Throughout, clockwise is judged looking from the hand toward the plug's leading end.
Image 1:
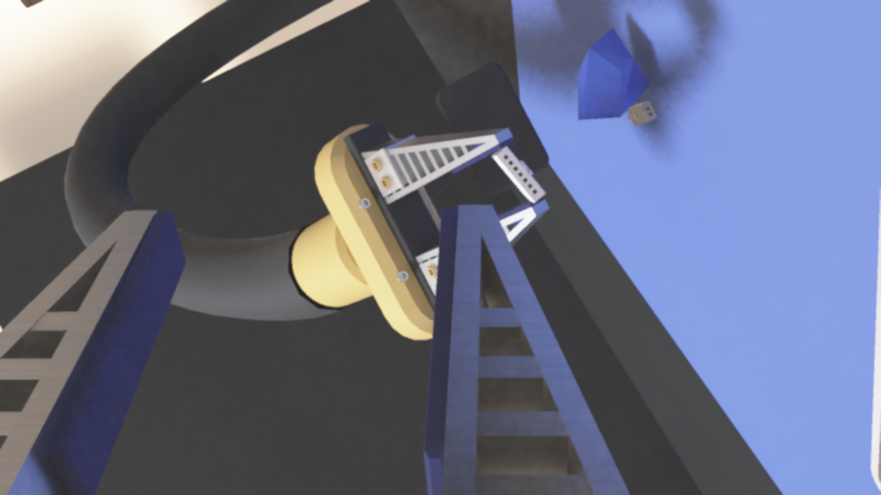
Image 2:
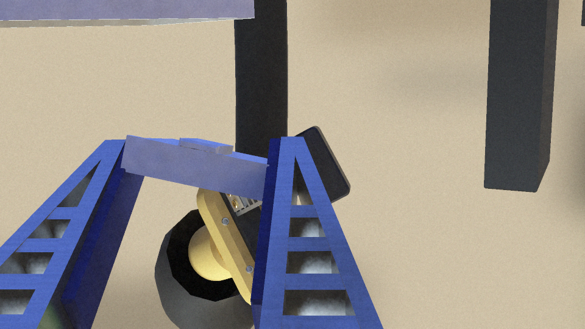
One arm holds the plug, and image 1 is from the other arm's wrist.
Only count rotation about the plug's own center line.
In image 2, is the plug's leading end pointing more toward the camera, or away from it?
Away

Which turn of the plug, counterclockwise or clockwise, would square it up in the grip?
Counterclockwise
